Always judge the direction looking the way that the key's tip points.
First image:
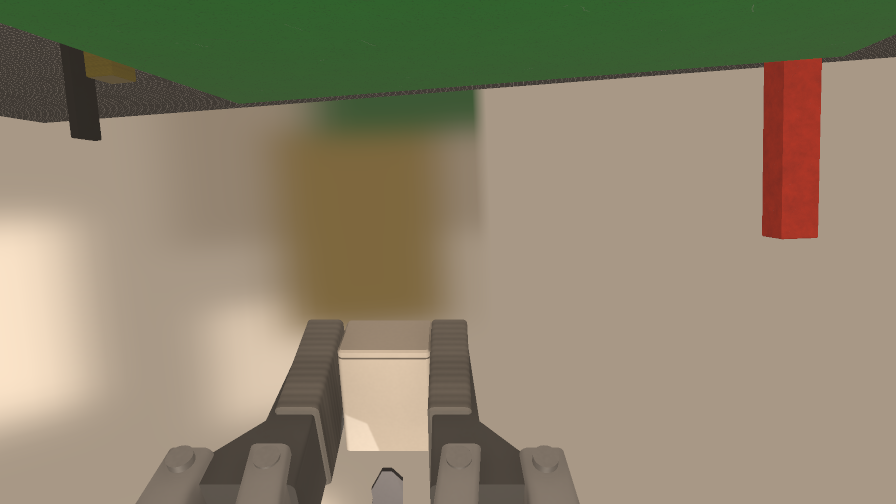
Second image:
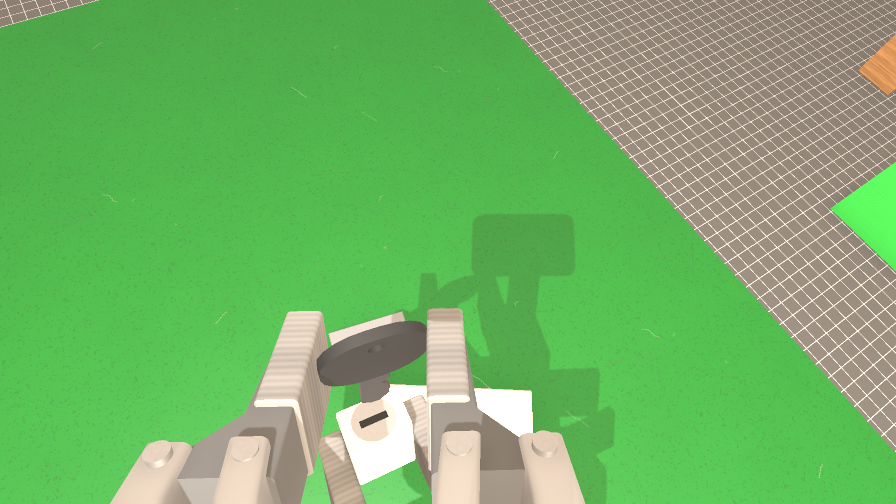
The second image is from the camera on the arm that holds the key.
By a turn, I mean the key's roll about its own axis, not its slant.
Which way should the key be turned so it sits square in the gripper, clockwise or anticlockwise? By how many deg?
20° clockwise
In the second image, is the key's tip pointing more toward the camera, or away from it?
away
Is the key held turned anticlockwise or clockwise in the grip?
anticlockwise
